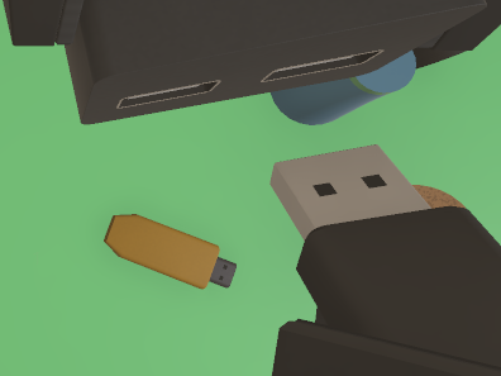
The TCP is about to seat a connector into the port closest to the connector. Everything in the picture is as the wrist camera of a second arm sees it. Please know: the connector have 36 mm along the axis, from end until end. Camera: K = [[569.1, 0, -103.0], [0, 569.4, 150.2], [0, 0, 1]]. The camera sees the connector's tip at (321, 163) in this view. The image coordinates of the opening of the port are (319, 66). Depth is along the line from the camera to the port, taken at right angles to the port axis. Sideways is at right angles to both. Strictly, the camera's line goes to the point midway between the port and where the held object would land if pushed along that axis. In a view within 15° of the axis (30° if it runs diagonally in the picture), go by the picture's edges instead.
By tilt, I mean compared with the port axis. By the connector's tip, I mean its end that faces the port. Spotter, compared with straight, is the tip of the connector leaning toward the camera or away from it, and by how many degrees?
Away from the camera, 30.4°
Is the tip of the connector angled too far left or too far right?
Too far left
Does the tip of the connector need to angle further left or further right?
Further right
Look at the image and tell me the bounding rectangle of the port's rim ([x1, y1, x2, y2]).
[261, 50, 382, 81]
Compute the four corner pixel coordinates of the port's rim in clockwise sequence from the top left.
(261, 81), (276, 70), (382, 50), (361, 63)
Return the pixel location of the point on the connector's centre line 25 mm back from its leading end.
(450, 344)
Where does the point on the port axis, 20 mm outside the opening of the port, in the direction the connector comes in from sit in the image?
(366, 213)
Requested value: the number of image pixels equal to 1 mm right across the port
9.3
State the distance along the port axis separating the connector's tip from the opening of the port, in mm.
13 mm
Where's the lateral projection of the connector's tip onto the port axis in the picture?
(349, 159)
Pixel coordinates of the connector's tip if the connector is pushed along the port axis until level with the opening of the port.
(292, 71)
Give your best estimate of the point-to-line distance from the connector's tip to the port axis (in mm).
3 mm
